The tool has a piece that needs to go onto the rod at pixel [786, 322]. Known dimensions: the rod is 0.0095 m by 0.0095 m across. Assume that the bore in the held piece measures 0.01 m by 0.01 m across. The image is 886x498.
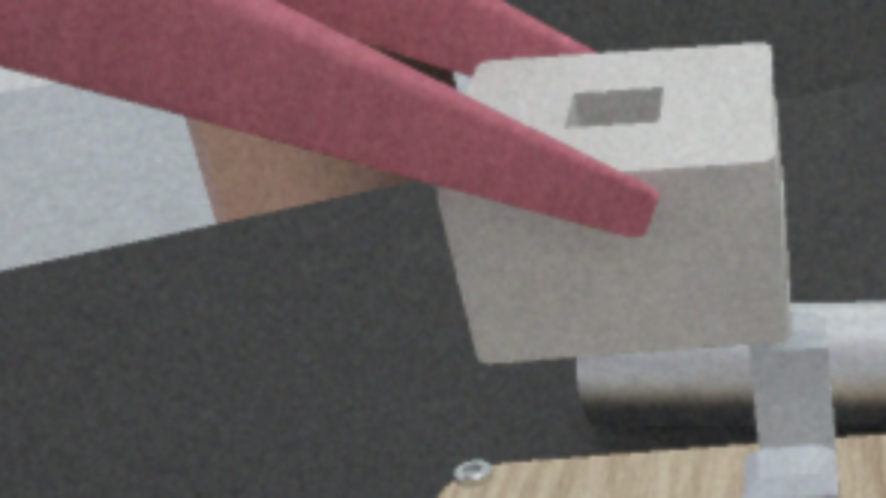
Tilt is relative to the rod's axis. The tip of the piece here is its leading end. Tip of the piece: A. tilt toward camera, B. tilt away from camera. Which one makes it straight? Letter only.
A
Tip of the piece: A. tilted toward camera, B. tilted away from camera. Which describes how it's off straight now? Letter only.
B
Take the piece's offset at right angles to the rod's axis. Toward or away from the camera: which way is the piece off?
Toward the camera
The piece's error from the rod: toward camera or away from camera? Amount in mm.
Toward camera, 2.5 mm.
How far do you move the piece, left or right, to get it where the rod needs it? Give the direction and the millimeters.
16.4 mm right
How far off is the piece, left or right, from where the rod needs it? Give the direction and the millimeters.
16.4 mm left
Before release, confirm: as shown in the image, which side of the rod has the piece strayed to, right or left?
Left
